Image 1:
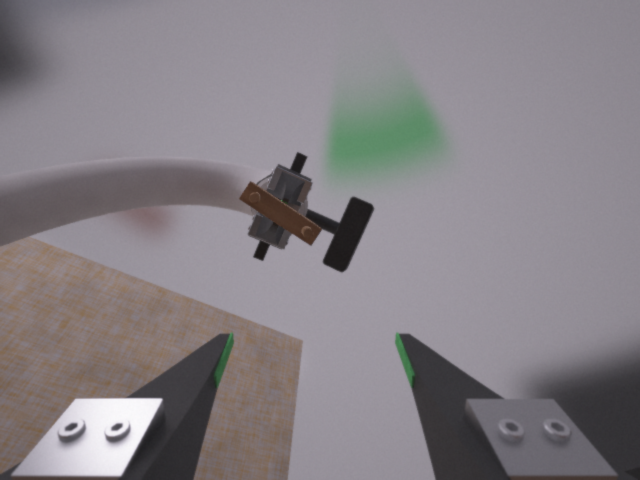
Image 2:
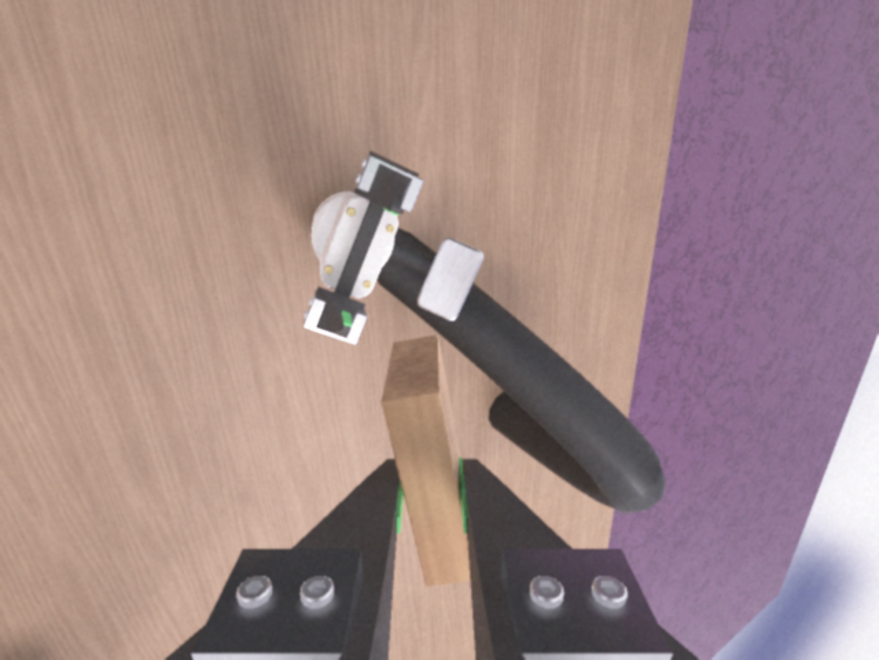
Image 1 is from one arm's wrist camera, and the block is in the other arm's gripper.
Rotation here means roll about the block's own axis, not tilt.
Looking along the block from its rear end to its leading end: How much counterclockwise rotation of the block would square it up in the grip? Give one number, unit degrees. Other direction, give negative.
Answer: -10

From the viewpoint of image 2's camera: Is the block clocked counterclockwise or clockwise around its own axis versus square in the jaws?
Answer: counterclockwise

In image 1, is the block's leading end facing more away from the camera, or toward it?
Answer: toward
